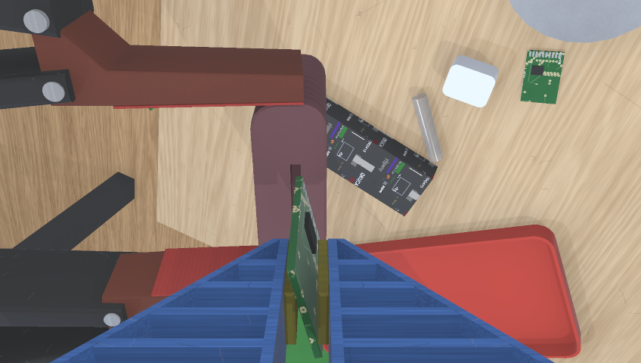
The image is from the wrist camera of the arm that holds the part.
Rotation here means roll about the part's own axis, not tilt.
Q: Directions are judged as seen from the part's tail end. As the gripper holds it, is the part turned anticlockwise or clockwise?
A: anticlockwise
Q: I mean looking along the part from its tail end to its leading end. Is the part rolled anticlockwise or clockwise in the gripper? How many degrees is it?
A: anticlockwise, 13°
